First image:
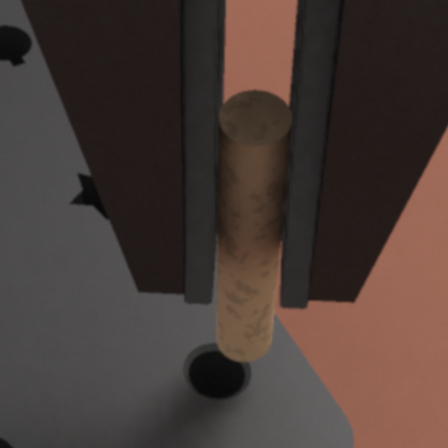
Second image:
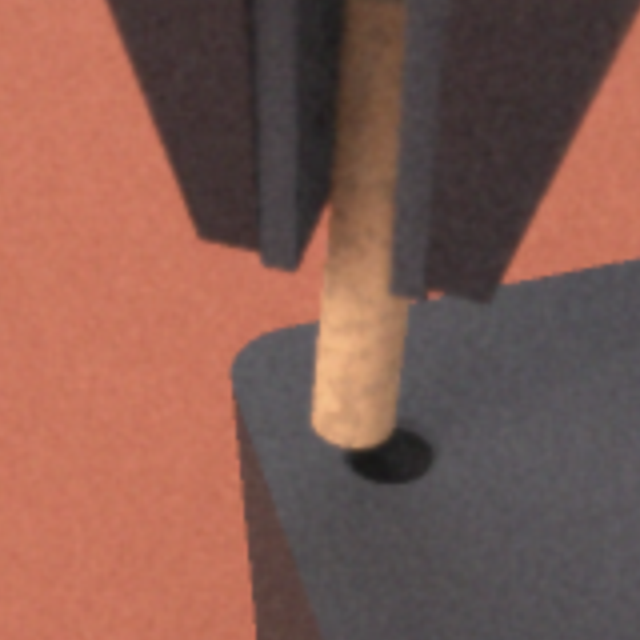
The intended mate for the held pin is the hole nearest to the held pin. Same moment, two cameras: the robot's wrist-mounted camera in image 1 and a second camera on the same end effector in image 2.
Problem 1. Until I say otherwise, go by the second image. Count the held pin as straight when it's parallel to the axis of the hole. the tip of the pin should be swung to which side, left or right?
right
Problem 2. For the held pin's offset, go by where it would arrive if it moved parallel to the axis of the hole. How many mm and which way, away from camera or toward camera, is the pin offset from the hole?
0.9 mm toward the camera.
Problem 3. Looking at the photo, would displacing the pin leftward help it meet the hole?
No
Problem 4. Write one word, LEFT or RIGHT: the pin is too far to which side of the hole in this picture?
LEFT
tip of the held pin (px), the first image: (244, 338)
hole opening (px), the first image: (217, 370)
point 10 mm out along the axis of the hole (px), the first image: (227, 306)
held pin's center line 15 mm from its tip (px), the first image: (249, 240)
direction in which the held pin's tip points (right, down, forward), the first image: [0.00, 0.43, 0.90]
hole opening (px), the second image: (391, 450)
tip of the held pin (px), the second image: (353, 421)
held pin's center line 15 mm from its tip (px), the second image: (374, 220)
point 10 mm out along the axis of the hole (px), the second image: (391, 331)
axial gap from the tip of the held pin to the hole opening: 3.5 mm
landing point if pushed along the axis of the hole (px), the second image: (354, 460)
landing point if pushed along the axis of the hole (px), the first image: (239, 359)
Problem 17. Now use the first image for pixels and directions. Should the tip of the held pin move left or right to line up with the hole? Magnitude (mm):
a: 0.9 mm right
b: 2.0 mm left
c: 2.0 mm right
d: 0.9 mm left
b
